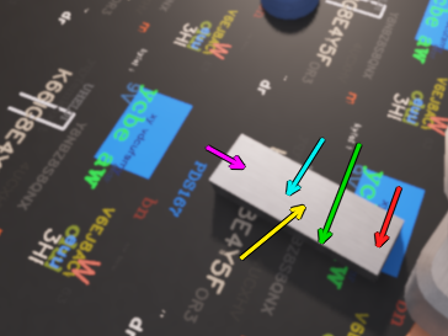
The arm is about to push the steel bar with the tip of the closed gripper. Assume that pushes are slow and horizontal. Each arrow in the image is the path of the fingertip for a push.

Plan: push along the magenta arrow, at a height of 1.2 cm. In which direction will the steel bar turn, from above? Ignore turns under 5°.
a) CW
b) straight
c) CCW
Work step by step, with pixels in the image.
The push goes from (207, 147) to (242, 166).
In the image, it goes mostly right.
The center of mass is at (305, 205).
The push's line passes through the center of mass.
Pushing right, through the center of mass, slides it with almost no turn.
Answer: b
